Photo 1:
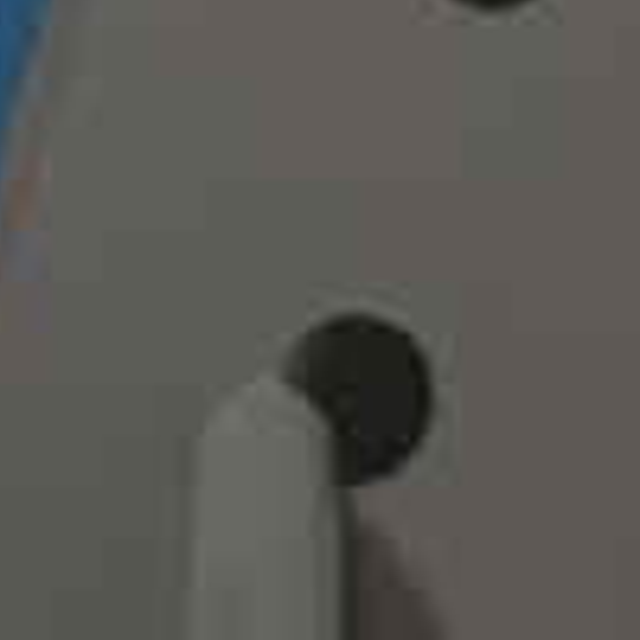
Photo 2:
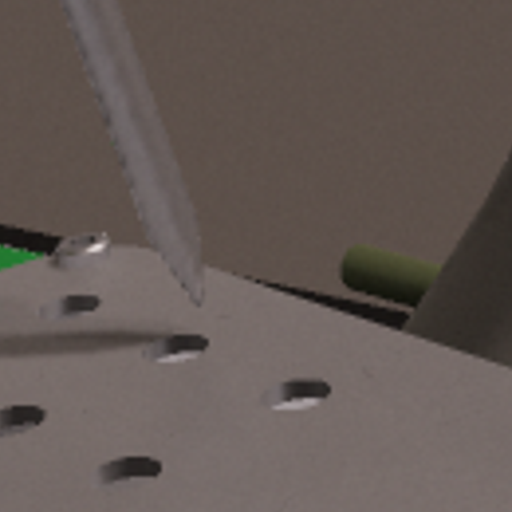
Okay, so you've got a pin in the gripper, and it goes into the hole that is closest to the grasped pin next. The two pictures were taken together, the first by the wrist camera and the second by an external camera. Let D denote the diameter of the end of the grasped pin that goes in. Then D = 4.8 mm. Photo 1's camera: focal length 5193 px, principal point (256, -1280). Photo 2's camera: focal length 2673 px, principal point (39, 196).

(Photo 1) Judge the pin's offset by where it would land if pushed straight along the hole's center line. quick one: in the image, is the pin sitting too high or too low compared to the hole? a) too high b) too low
a
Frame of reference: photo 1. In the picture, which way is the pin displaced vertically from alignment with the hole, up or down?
Up
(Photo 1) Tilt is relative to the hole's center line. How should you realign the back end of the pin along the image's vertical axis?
Tilt it up
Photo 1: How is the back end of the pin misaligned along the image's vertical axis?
Tilted down
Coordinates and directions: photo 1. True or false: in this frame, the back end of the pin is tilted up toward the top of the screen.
False
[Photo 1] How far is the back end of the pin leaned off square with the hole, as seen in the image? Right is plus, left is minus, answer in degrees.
-5°
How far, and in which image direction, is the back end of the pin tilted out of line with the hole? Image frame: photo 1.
5° to the left
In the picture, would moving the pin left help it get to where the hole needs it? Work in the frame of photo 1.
No
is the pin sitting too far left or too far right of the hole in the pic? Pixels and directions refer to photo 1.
too far left
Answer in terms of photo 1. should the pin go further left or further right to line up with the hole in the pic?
further right
